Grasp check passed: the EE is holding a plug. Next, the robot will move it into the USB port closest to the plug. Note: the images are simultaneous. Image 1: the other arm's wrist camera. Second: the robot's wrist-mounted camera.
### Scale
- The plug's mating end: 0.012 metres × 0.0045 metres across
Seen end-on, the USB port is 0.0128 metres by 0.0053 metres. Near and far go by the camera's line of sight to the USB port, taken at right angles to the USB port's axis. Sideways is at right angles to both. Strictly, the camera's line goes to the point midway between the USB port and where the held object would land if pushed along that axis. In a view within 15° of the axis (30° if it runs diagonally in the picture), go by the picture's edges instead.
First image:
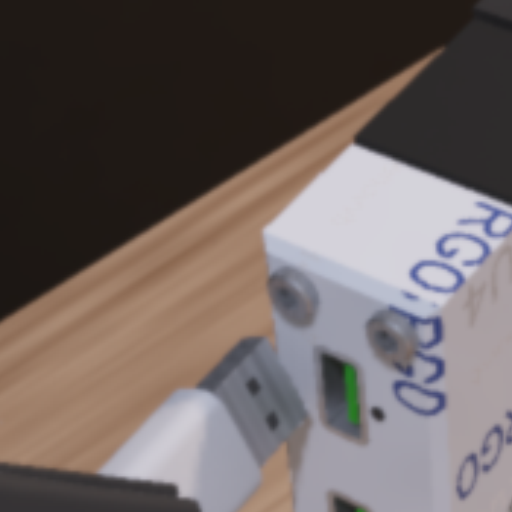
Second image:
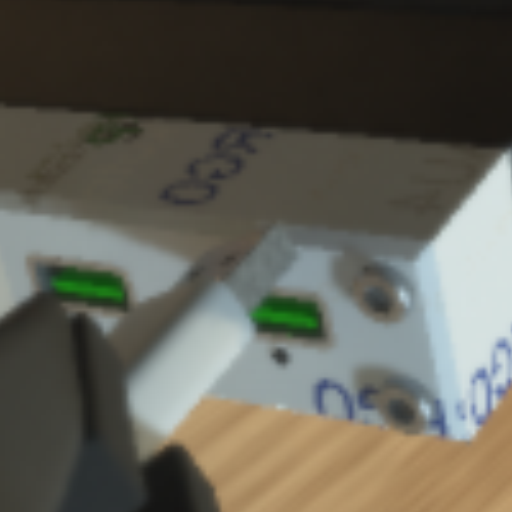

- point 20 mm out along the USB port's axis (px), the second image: (174, 422)
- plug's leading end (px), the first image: (276, 375)
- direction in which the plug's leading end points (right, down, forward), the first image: [0.55, -0.58, 0.60]
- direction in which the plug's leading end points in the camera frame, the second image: [0.56, -0.58, 0.59]
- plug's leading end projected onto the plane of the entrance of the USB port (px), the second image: (258, 246)
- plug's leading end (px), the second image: (251, 253)
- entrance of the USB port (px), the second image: (272, 314)

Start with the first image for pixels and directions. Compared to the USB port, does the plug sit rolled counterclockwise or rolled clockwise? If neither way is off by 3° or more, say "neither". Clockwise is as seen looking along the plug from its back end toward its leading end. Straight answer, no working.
counterclockwise

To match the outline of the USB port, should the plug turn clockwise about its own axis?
yes

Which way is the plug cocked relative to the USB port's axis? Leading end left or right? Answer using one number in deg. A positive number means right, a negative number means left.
-1

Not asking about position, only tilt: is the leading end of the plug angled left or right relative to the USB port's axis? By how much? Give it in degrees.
left, 1°
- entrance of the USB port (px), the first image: (341, 396)
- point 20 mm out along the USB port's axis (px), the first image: (243, 500)
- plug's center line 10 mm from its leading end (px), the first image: (229, 426)
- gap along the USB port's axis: 1.4 mm
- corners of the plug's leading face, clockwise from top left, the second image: (202, 252), (277, 219), (302, 254), (226, 285)
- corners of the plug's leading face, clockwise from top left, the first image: (242, 336), (267, 335), (310, 413), (285, 413)
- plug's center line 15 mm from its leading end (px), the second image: (178, 336)

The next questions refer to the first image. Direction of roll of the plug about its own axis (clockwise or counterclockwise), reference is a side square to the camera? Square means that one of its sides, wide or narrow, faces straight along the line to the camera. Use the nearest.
clockwise
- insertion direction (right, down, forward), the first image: [0.57, -0.57, 0.58]

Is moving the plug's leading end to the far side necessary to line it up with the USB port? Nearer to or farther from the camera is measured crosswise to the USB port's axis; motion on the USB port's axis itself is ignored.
no
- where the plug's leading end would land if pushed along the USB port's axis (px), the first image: (283, 368)

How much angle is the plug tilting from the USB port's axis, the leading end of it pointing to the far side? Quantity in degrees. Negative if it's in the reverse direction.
1

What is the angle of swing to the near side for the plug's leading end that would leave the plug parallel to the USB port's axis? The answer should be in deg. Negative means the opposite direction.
1
